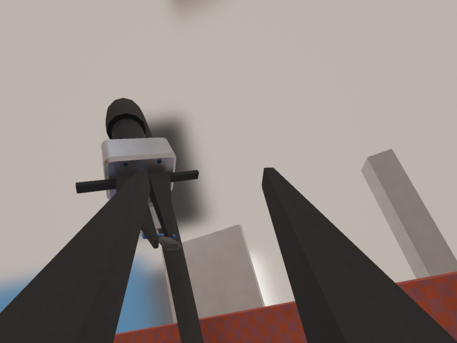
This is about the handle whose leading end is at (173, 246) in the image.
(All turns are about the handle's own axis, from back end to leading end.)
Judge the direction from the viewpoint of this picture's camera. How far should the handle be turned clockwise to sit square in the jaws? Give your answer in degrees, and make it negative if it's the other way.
-10.8
